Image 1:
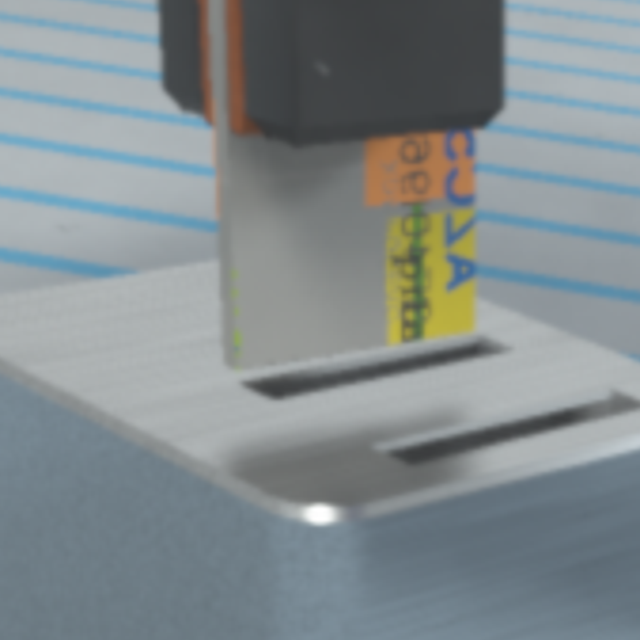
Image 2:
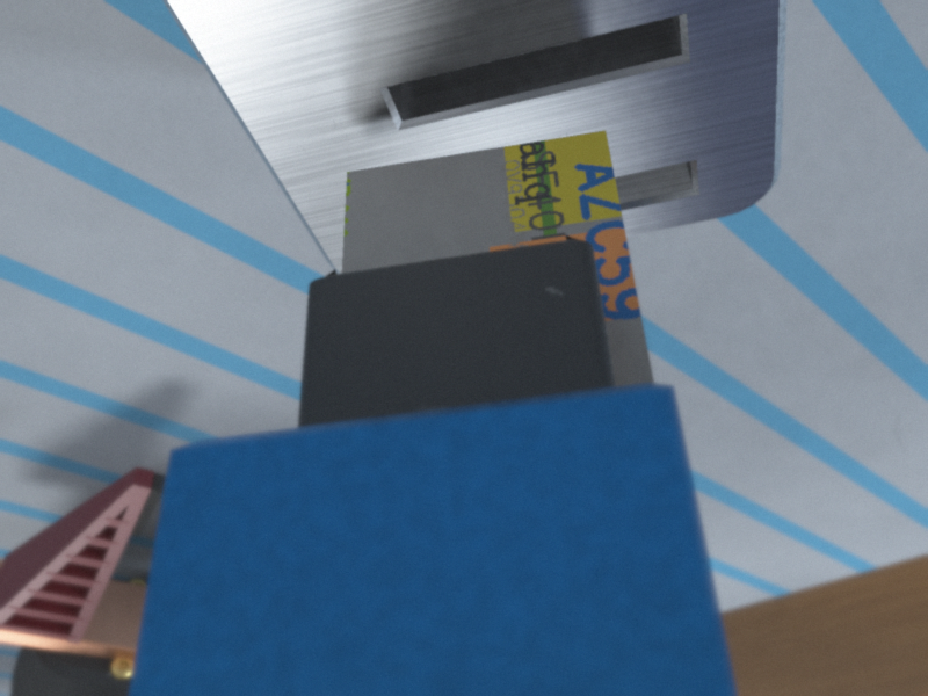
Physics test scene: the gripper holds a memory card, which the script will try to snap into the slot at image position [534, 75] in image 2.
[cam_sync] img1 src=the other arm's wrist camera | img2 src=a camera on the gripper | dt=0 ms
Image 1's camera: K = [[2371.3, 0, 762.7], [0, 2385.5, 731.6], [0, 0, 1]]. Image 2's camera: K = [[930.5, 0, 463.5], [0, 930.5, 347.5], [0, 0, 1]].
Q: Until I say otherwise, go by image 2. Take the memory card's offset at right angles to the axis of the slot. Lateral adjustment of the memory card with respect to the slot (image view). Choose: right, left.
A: Right
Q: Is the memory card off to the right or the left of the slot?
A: It's off to the left.
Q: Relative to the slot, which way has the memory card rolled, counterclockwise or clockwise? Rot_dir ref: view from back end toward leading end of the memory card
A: clockwise
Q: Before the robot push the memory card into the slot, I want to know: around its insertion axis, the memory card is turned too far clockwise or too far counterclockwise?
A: Too far clockwise
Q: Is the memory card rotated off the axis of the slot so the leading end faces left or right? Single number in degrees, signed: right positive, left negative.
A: 0
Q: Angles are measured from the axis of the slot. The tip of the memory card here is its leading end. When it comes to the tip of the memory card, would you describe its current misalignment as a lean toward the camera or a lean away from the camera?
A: Away
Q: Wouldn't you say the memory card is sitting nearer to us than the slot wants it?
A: No
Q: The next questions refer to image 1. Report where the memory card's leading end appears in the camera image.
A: x=353, y=348
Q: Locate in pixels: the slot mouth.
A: x=381, y=365
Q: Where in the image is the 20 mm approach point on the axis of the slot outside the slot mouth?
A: x=386, y=139
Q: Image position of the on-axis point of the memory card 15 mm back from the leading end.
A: x=350, y=170
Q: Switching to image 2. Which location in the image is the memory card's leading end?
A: x=476, y=158
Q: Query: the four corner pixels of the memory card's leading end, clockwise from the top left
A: x=347, y=170, x=605, y=128, x=606, y=146, x=353, y=186
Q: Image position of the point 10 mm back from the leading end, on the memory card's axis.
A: x=481, y=237
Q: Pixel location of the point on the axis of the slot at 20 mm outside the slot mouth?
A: x=558, y=249
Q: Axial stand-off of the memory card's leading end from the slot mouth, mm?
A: 3.9 mm
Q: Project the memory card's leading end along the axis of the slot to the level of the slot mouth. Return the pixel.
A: x=473, y=128
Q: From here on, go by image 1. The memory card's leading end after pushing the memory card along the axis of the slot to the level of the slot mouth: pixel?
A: x=353, y=393
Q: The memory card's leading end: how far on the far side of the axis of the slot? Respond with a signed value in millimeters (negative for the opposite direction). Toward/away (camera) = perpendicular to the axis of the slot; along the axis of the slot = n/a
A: -7.7
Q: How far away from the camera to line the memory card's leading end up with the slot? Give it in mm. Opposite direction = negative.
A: 7.7
